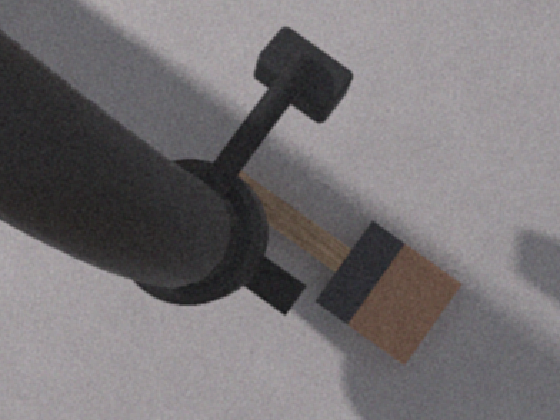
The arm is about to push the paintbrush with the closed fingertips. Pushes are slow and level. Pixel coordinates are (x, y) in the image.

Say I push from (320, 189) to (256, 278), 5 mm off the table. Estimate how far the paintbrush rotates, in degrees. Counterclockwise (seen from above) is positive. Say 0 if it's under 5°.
39

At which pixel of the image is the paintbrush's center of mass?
(350, 265)

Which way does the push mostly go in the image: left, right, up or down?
down
